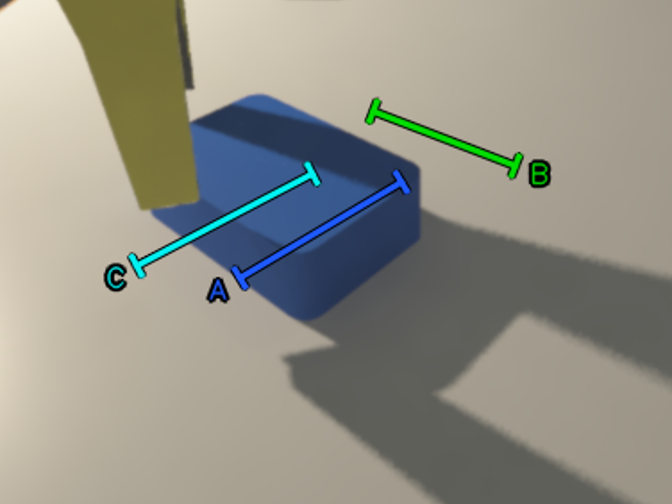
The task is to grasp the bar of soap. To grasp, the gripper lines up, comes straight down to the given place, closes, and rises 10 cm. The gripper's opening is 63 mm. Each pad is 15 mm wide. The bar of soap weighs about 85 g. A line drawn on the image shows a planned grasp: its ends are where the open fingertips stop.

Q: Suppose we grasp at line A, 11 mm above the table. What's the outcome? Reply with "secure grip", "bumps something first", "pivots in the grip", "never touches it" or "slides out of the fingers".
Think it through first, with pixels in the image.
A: Open fingertips: (239, 277) and (401, 182)
Way in: clear.
The fingers overlap it by 13 mm from their tips.
Width at the pads: 53 mm
Once gripped, the pads press on it head-on.
Weight: about 85 g
Center of mass: (278, 190), 24 mm horizontally from the middle of where it's gripped
The pads can hold that.
Answer: secure grip
